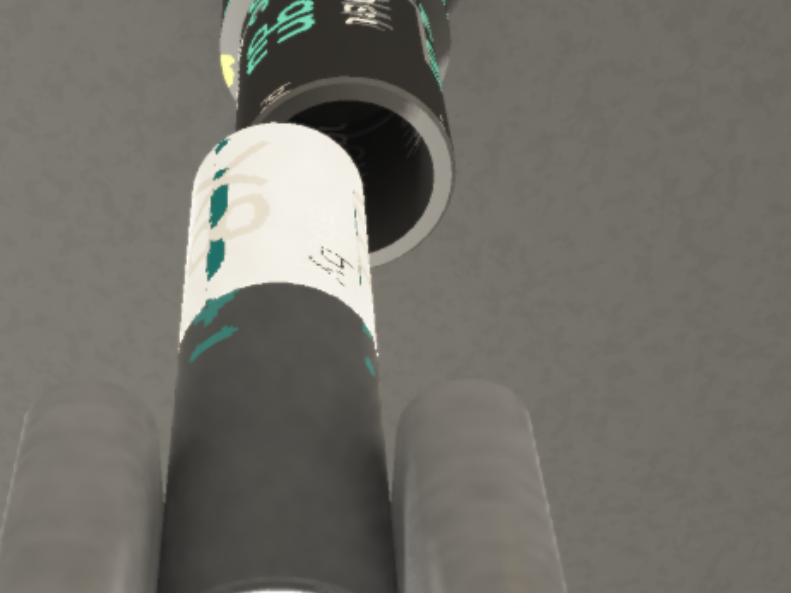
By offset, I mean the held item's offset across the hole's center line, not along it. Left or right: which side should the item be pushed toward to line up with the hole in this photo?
right
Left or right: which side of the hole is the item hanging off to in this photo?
left
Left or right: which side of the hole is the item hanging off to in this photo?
left
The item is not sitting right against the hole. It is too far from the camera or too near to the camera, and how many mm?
Too near to the camera, by 3.0 mm.
